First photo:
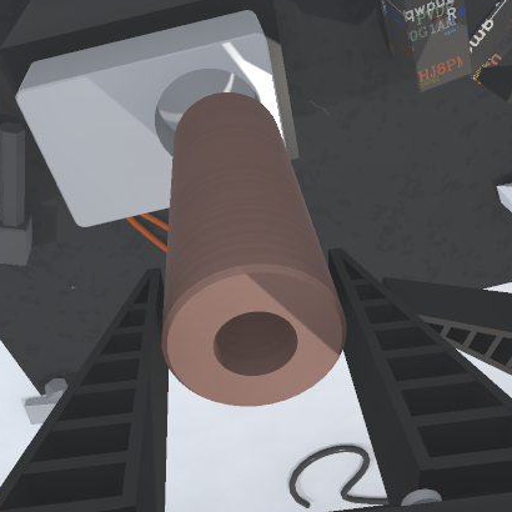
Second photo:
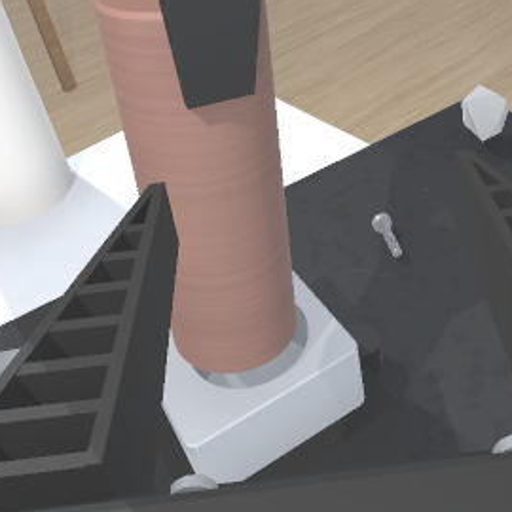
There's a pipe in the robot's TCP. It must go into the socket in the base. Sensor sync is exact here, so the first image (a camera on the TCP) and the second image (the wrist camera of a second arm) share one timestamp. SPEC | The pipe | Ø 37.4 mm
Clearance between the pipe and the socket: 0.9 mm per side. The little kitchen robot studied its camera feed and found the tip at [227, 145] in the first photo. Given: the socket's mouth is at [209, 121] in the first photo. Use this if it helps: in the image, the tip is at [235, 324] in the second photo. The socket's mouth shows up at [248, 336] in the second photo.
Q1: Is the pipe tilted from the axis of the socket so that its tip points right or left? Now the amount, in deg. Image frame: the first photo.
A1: right, 1°
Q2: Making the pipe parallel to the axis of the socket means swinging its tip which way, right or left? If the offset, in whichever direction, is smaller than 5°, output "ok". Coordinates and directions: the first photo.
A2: ok
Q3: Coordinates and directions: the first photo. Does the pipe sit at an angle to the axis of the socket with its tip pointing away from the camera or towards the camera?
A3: away
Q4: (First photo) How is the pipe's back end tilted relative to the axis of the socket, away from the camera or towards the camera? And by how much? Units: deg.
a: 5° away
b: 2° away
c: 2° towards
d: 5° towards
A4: d
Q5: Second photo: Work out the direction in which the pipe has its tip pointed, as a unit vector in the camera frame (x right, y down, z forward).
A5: [0.05, 0.84, 0.54]
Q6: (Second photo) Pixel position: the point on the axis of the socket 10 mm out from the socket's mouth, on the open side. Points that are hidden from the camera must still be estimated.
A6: [242, 315]
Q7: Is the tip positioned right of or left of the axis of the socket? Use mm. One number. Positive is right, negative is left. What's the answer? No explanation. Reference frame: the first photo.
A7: 5.0
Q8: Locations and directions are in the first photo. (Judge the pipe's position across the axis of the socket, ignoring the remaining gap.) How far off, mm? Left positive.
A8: -5.0 mm
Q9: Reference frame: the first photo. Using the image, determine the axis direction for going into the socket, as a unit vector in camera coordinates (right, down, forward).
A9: [-0.12, -0.62, 0.77]
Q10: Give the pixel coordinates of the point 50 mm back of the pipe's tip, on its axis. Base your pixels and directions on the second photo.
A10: [212, 188]
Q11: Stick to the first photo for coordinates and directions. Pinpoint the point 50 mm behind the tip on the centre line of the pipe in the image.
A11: [237, 214]
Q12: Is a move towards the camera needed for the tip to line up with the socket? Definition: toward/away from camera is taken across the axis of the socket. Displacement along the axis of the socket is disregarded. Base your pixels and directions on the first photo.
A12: yes
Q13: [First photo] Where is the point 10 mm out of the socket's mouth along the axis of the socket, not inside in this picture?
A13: [211, 134]
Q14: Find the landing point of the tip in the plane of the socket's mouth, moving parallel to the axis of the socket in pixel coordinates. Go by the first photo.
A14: [224, 128]
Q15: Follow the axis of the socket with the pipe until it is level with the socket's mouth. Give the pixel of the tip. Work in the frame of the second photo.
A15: [243, 352]
